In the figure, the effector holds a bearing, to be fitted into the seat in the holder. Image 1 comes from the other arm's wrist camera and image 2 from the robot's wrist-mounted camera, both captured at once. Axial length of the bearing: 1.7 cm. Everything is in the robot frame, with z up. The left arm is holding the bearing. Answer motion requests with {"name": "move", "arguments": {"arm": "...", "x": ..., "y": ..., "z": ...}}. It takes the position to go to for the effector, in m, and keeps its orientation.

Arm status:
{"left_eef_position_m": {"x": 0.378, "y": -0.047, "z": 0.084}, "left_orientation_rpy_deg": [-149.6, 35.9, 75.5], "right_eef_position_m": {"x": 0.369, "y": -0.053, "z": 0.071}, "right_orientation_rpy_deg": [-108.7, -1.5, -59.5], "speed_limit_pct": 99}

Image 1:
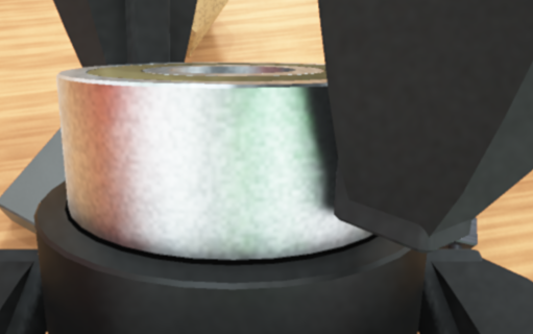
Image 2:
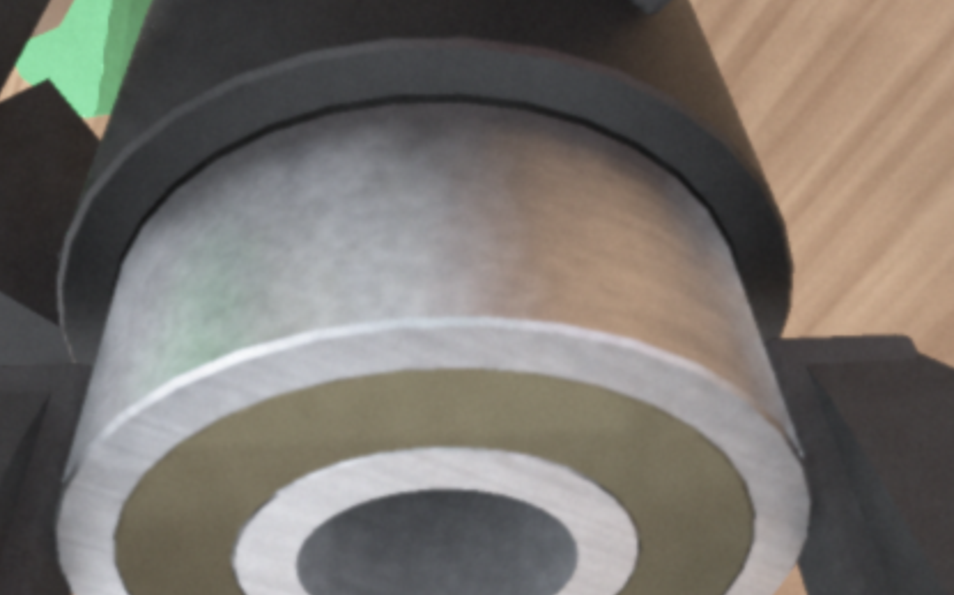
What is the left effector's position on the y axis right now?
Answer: -0.047
